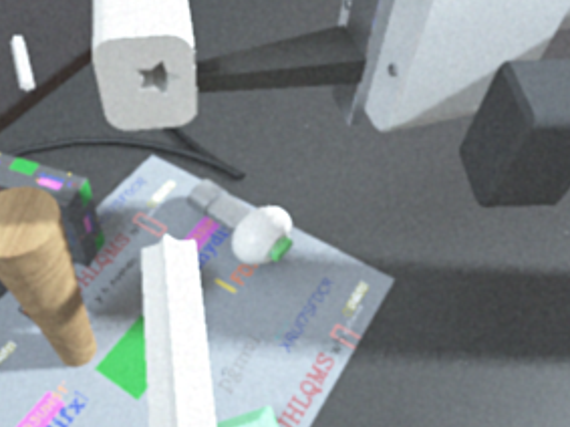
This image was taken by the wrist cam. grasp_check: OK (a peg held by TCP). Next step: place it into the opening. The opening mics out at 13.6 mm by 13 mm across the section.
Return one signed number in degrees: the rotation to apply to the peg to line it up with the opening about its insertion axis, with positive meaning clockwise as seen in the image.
23

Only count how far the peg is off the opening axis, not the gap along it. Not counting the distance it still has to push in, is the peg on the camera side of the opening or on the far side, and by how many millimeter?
On the camera side, 6 mm.
